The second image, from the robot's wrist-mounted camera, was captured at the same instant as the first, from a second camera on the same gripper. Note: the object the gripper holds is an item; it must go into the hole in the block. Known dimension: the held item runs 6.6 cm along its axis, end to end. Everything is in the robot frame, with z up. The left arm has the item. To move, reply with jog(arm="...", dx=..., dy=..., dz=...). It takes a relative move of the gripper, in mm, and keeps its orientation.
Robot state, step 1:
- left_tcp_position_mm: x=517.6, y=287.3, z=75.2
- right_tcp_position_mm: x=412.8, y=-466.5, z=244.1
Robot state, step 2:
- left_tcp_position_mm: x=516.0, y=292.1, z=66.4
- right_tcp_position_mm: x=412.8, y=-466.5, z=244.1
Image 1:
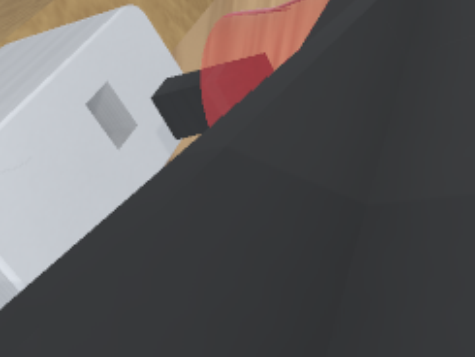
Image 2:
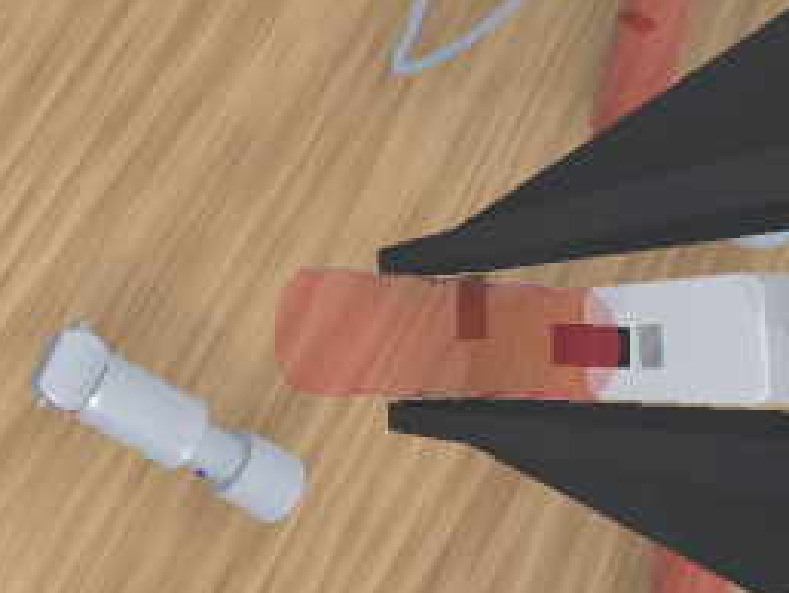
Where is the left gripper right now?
x=516.0, y=292.1, z=66.4

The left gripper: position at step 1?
x=517.6, y=287.3, z=75.2
